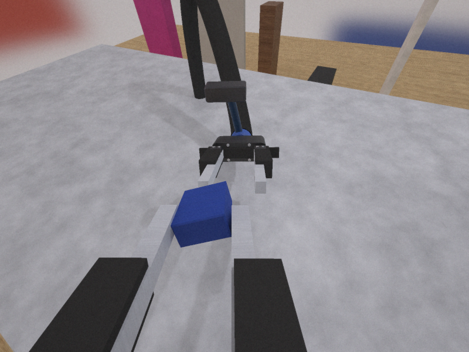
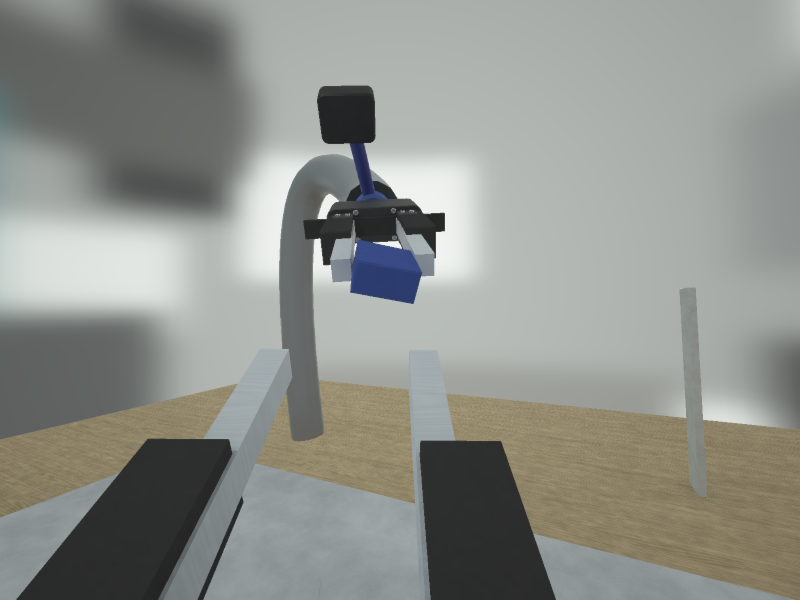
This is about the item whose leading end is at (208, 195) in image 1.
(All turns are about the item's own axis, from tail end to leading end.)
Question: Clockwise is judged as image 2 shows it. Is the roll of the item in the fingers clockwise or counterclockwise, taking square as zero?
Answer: Clockwise
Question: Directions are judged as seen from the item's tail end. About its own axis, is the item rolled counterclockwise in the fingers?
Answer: Yes
